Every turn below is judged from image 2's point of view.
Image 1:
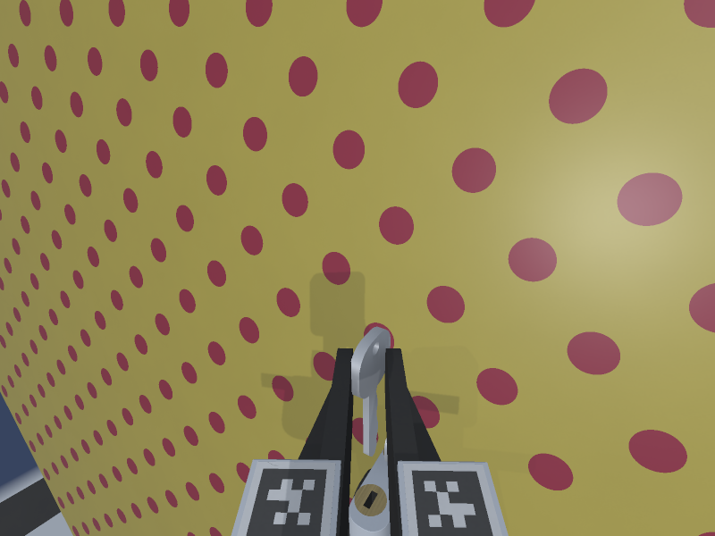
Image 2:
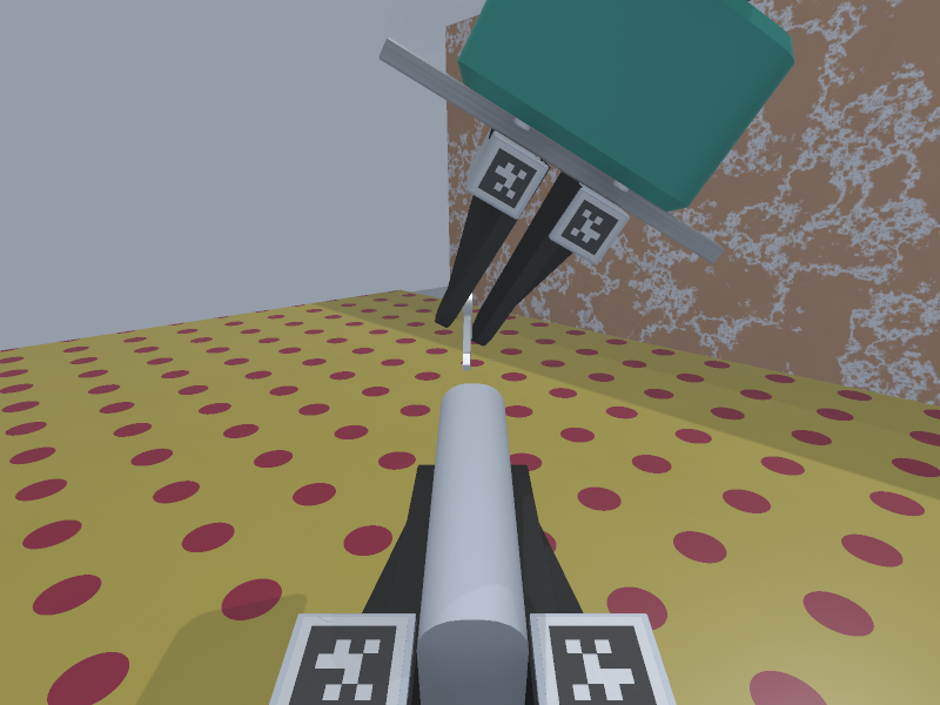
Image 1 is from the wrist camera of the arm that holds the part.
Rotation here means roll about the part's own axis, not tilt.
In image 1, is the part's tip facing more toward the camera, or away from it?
away
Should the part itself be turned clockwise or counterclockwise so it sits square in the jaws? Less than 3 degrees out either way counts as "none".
clockwise
